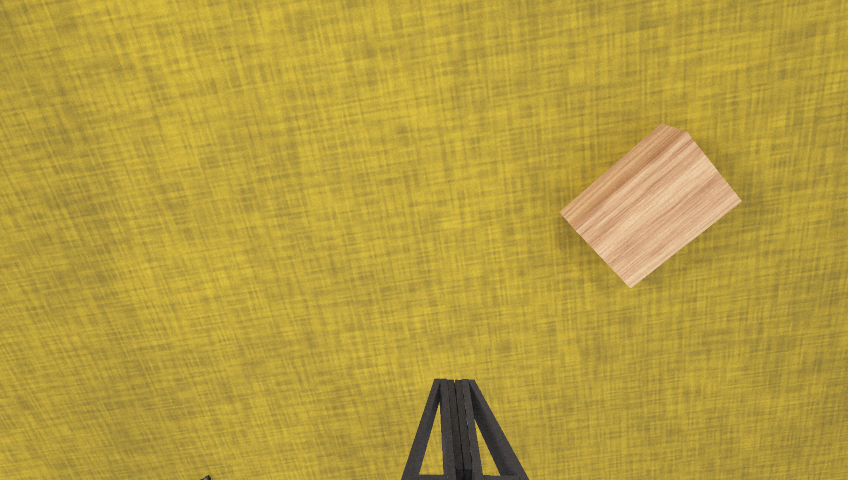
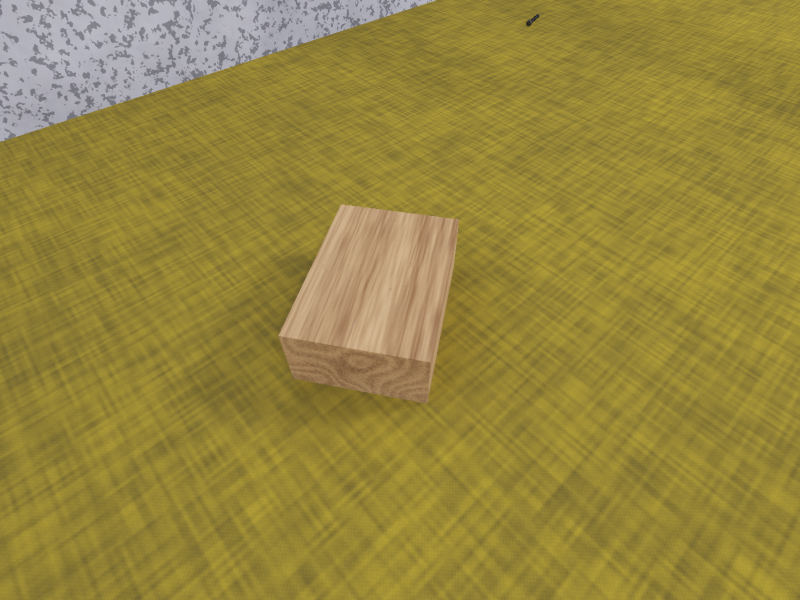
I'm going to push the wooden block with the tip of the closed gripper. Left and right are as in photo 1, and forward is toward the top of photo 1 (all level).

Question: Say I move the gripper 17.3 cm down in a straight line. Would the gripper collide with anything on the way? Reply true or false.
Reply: true
